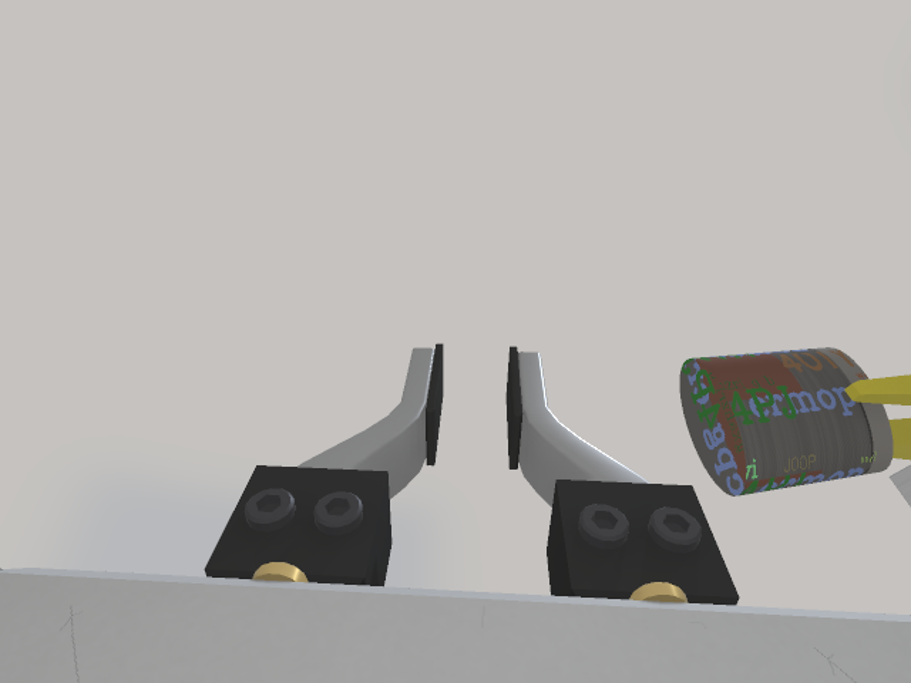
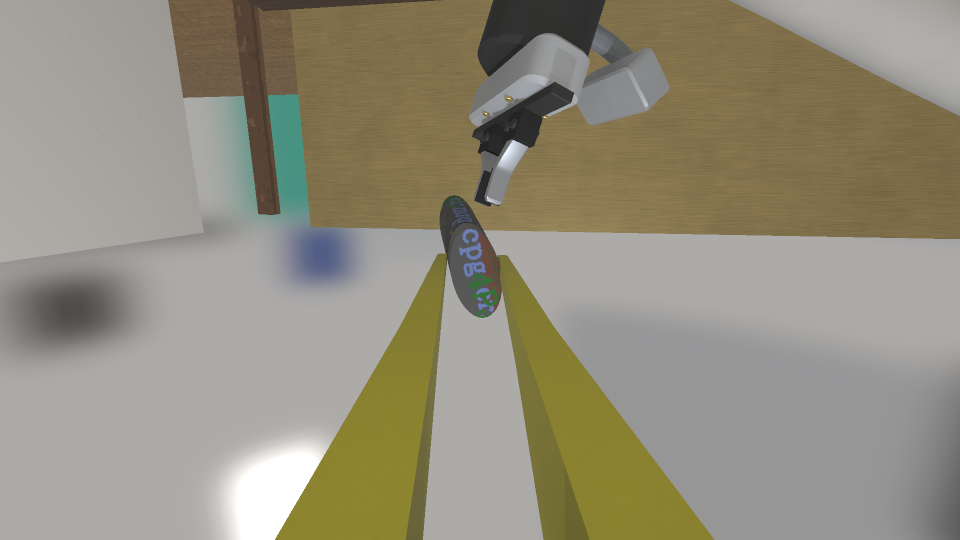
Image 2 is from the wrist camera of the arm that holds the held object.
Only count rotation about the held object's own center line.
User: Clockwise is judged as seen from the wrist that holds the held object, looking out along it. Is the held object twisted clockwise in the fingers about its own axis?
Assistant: no
